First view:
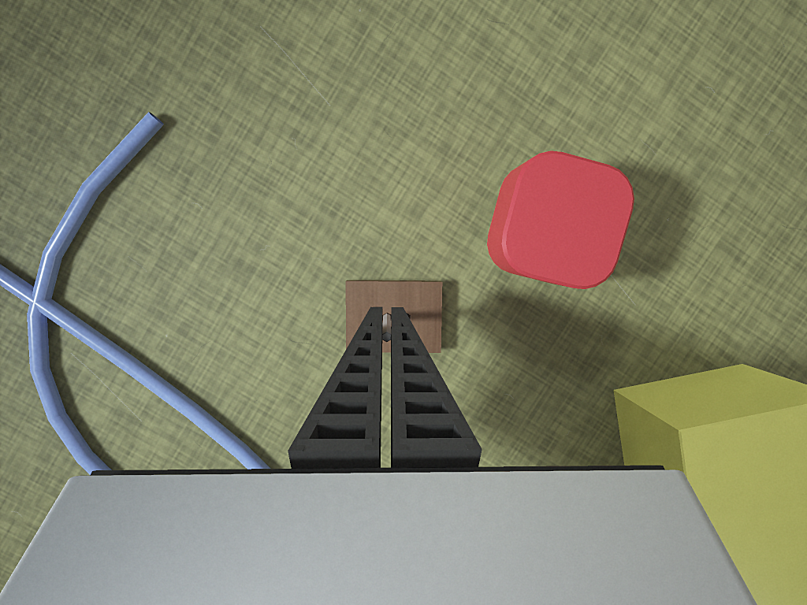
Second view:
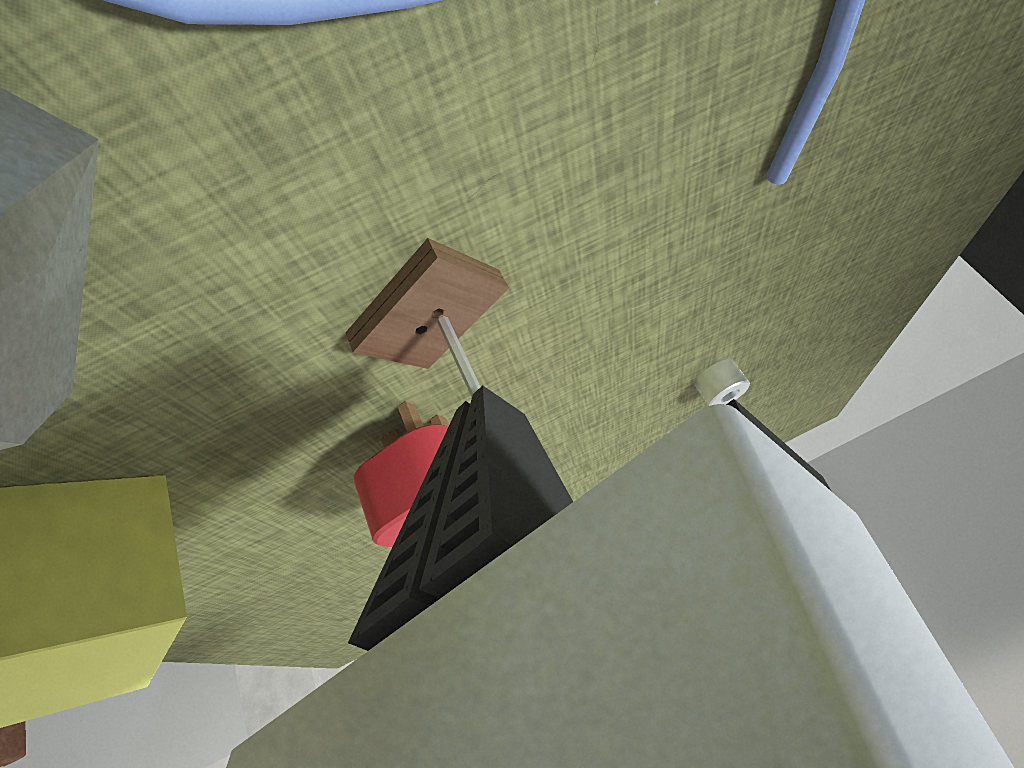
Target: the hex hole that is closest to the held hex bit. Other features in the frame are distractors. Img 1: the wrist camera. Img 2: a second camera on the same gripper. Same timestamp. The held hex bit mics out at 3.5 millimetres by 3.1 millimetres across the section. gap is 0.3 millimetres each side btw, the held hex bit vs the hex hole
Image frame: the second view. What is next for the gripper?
It's lined up and straight, so guide it straight in.

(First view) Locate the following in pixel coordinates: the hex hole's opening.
[387, 317]

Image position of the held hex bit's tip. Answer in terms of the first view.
[386, 317]

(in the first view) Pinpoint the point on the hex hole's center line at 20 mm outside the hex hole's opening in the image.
[387, 325]

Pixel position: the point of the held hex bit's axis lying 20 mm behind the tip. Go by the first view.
[386, 324]

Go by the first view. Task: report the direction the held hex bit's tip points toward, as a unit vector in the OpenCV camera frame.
[-0.05, -0.10, 0.99]

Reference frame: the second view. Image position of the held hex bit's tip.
[442, 319]

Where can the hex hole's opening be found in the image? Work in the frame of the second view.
[437, 313]

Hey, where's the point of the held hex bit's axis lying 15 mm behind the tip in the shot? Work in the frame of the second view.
[459, 357]

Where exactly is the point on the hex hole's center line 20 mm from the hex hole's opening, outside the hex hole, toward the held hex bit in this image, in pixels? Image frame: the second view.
[461, 364]

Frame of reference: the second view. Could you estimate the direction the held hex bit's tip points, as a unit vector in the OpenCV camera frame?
[-0.41, -0.78, 0.47]

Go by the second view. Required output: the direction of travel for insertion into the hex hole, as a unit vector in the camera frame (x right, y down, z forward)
[-0.41, -0.78, 0.47]

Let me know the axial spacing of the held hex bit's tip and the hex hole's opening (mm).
2.5

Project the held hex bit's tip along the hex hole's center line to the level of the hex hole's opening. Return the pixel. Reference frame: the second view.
[439, 313]

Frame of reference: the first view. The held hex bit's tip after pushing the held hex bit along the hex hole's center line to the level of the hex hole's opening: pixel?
[386, 316]
